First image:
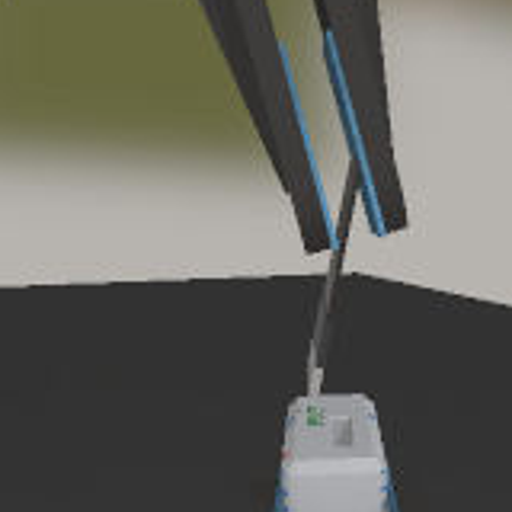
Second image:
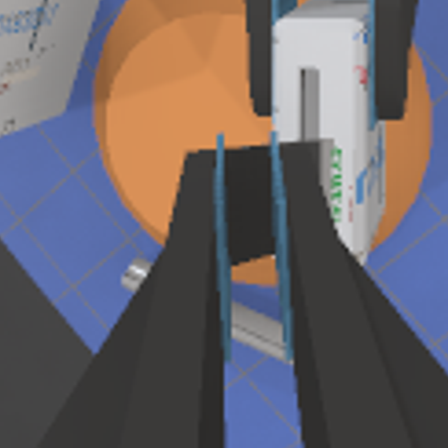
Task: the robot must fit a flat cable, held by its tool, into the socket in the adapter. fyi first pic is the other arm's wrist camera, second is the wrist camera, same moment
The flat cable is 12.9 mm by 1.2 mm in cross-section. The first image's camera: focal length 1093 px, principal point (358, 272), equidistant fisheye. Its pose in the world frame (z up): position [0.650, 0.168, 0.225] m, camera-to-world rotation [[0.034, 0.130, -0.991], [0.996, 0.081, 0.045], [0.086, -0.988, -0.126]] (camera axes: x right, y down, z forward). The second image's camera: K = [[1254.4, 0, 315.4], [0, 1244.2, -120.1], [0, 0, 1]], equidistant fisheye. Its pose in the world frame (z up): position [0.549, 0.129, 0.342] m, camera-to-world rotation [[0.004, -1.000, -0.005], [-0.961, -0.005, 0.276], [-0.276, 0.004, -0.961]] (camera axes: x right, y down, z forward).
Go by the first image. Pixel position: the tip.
(313, 377)

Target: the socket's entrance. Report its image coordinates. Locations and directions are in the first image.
(340, 430)

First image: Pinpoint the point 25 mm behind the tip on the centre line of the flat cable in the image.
(349, 195)

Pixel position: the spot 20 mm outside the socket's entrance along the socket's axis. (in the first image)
(333, 273)

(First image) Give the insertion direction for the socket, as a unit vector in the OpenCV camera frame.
[0.04, 0.99, 0.12]

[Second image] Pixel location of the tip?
(327, 188)

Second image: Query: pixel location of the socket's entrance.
(309, 123)

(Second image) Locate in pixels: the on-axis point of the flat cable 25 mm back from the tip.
(244, 204)

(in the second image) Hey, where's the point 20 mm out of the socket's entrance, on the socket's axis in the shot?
(281, 158)

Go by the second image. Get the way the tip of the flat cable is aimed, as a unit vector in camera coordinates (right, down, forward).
[0.37, 0.16, 0.92]

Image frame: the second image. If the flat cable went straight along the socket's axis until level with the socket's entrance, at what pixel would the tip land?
(333, 177)

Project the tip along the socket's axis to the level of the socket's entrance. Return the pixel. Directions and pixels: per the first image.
(315, 417)

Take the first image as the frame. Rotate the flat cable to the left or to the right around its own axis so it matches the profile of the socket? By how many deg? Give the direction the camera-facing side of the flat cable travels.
left, 1.2°

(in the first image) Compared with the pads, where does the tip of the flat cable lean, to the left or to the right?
left

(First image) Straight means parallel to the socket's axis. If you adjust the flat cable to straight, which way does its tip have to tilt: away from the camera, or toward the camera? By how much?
Toward the camera, 10.1 degrees

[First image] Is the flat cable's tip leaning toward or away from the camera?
It's leaning away from the camera.

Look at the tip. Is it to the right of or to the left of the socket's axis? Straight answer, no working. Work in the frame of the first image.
left

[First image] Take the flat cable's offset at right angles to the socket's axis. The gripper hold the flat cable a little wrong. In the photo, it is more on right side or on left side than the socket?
Left side

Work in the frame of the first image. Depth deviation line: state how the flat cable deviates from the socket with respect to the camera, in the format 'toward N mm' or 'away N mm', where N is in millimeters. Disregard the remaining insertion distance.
away 7.4 mm

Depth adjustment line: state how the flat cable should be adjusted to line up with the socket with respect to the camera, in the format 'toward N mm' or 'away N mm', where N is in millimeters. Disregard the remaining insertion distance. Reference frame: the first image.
toward 7.4 mm

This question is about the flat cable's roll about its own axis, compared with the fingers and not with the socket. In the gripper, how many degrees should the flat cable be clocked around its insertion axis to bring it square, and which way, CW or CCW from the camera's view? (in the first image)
4.8° CCW

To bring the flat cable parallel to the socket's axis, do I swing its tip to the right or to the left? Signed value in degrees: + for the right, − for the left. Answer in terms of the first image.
13.0

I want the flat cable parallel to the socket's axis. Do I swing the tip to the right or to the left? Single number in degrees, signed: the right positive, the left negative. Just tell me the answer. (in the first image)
13.0

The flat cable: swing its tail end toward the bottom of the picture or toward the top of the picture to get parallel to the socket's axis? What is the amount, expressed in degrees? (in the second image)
down, 9.8°

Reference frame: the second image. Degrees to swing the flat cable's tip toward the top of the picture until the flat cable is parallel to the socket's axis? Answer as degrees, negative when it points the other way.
9.8
